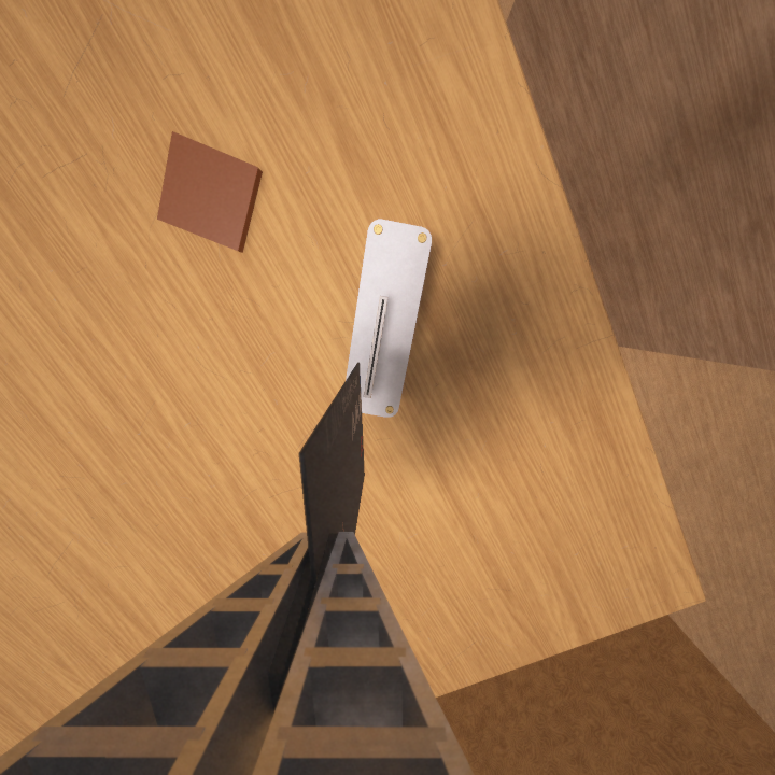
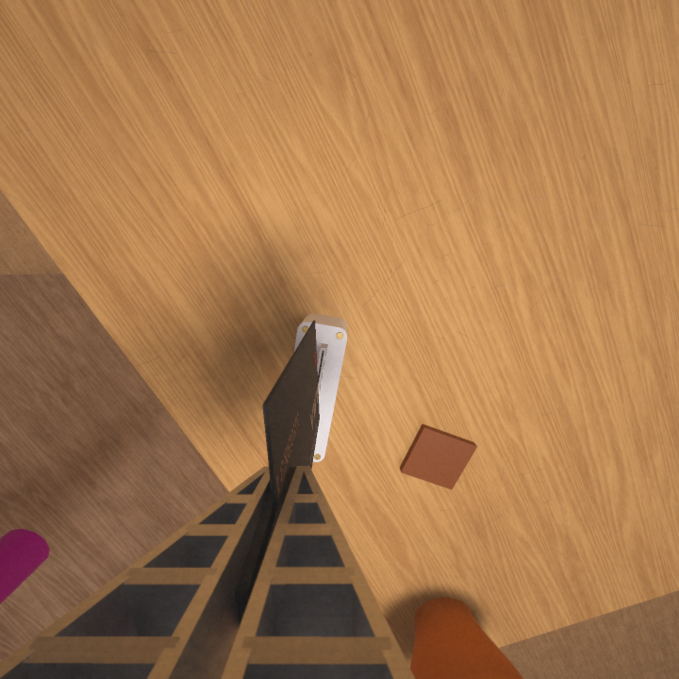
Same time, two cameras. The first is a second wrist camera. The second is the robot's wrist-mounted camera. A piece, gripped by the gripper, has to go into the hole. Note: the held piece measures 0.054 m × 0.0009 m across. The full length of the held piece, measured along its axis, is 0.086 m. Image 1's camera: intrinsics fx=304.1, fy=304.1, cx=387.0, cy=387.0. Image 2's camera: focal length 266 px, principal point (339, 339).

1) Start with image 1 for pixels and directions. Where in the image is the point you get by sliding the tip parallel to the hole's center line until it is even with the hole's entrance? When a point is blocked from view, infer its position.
(368, 396)
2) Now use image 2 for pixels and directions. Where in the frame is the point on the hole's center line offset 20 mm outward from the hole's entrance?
(313, 401)
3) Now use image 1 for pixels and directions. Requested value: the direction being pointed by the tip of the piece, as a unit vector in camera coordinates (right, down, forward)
[0.01, -0.25, 0.97]
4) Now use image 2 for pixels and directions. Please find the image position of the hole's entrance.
(316, 387)
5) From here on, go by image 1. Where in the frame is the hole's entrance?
(375, 349)
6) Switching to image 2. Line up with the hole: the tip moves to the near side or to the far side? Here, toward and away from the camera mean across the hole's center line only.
Far side
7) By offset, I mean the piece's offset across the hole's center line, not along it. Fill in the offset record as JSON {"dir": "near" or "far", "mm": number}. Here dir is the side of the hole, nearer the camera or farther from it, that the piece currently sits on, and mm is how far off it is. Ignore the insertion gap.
{"dir": "near", "mm": 27.6}
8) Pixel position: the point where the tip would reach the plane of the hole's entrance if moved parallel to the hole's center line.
(322, 349)
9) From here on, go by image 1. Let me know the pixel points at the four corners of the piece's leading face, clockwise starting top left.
(357, 365), (359, 365), (364, 472), (362, 472)
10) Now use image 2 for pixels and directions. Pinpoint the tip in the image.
(316, 371)
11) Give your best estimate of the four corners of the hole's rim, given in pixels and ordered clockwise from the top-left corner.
(322, 351), (323, 352), (312, 420), (310, 420)
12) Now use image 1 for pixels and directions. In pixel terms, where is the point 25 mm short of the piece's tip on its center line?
(354, 445)
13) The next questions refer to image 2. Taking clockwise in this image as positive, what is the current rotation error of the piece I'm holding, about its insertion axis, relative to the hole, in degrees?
-11°
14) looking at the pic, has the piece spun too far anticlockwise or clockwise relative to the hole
anticlockwise
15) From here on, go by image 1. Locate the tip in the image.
(361, 421)
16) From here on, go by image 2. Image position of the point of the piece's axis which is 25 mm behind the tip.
(311, 393)
